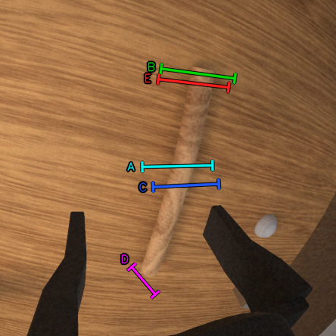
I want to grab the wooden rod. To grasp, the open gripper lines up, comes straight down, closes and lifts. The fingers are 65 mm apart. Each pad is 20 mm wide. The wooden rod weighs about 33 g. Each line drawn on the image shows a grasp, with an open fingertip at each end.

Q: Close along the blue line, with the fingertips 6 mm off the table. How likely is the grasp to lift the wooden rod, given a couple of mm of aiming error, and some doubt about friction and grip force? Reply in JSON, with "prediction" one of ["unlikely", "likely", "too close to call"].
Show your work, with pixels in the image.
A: Open fingertips: (153, 187) and (218, 184)
Way in: clear.
The fingers overlap it by 13 mm from their tips.
Width at the pads: 18 mm
Once gripped, the pads press on it head-on.
Weight: about 33 g
Center of mass: (176, 188), 0 mm horizontally from the middle of where it's gripped
The pads can hold that.
Answer: {"prediction": "likely"}
